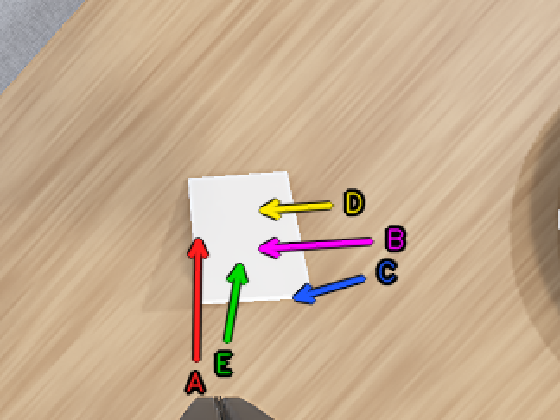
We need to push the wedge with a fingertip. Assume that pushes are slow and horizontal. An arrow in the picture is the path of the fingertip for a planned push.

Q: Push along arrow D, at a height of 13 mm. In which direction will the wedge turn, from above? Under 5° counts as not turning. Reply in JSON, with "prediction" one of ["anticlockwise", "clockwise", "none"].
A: {"prediction": "anticlockwise"}
